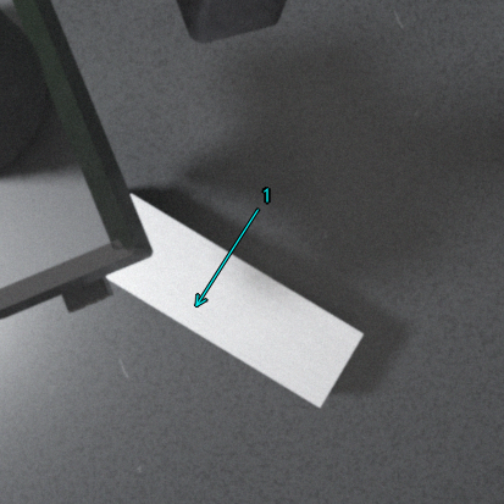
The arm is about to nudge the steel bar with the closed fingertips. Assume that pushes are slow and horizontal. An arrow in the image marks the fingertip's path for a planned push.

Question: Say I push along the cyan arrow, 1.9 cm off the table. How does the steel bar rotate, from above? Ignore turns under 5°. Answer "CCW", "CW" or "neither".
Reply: CCW
